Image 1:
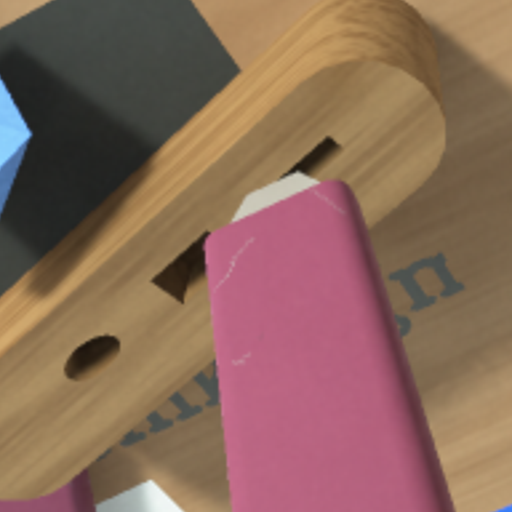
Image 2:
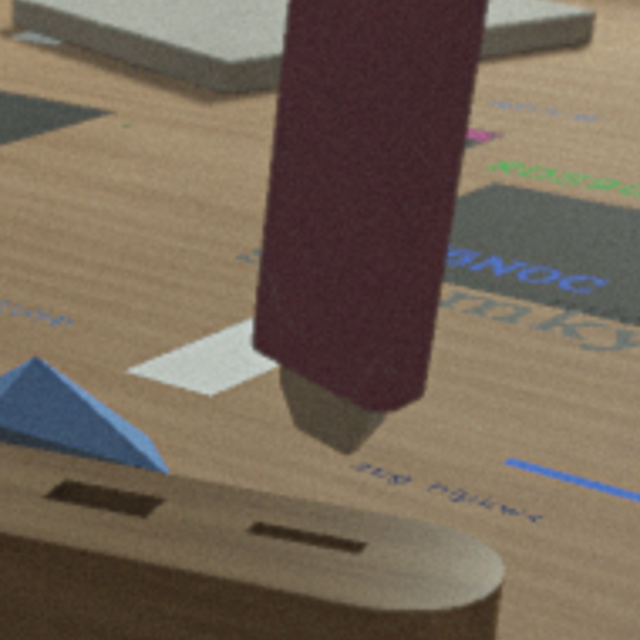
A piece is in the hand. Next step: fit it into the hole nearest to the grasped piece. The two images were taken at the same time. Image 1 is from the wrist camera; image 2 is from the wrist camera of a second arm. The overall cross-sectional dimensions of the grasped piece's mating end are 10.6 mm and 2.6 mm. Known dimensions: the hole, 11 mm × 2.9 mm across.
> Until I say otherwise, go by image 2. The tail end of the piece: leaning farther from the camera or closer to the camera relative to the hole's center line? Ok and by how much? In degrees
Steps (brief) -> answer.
If it were straight, the piece would be seen about 68° from end-on
It's seen about 57° from end-on
Its tail end leans 68 - 57 = 11° closer to the camera, so its tip points farther from the camera
Final answer: Closer, 11°
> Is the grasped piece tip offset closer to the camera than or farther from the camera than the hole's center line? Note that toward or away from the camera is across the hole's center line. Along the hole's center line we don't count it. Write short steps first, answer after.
Image 2: tip at [326, 439], hole at [306, 537]
Image 1: tip at [275, 188], hole at [305, 170]
Let g be the gap along the axis, d the offset away from image 2's camera, and s the offset to the right in image 2
s ≈ 1.1 mm
In image 2 it looks 9.3 mm out along the axis: 0.91 g + 0.41 d = 9.3
In image 1 it looks -3.2 mm across the axis (right is positive): -0.93 d + 0.37 s = -3.2
Solving: g = 8.5 mm, d = 3.9 mm
Final answer: Farther
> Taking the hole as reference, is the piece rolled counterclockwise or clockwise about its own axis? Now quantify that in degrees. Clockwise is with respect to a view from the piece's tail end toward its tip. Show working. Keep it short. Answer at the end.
Across its tip, its midline runs from [300, 425] to [352, 453]
Matched to the hole, that would run from [293, 430] to [359, 447]
So it's rolled about 23° clockwise
Final answer: Clockwise, 23°
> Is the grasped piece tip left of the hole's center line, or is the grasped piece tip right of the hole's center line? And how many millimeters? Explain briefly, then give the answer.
Tip at [326, 439], hole at [306, 537]
Gap along the axis ≈ 8.4 mm
Pushed straight in, it lands at [319, 521]
Its miss has a component of 12.3 px right
Scale that way ≈ 10.9 px/mm
Offset = 12.3 / 10.9 = 1.1 mm
Final answer: Right, 1.1 mm
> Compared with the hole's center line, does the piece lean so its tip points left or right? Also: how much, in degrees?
Left, 3°
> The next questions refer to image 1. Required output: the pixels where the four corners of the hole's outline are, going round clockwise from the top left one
[266, 190], [328, 135], [345, 149], [283, 204]
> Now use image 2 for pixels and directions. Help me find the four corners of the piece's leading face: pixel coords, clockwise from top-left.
[295, 428], [306, 422], [358, 450], [346, 456]
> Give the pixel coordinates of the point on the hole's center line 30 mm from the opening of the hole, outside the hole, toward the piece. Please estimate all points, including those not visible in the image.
[330, 225]
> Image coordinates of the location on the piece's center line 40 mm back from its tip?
[381, 30]
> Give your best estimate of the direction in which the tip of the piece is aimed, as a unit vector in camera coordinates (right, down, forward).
[0.02, 0.81, 0.59]
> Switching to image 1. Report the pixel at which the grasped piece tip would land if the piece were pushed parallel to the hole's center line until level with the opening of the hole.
[280, 150]
